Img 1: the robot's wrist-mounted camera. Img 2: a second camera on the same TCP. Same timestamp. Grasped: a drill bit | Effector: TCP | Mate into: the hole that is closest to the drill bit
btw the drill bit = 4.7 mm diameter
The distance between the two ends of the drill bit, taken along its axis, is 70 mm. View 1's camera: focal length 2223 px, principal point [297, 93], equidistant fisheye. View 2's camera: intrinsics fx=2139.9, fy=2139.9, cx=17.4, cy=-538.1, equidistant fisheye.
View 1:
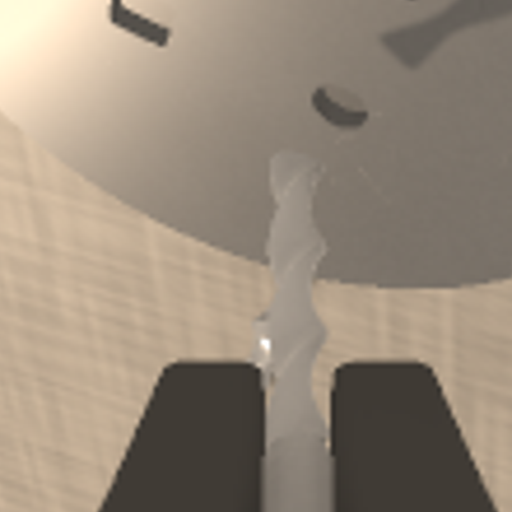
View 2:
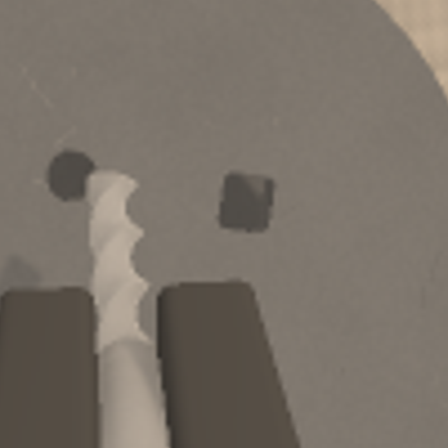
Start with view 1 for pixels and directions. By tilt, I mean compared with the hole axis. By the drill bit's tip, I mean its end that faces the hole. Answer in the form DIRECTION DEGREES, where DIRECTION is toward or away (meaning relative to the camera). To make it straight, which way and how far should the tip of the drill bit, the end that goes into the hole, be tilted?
toward 24
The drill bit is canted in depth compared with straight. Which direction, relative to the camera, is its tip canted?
Away from the camera
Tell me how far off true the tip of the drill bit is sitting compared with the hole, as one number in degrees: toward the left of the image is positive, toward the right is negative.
15°
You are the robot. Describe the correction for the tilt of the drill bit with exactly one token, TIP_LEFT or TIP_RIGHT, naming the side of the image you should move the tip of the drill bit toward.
TIP_RIGHT
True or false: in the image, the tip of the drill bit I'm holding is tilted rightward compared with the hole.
False
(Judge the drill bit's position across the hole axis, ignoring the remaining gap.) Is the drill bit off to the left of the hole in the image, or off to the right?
It's off to the left.
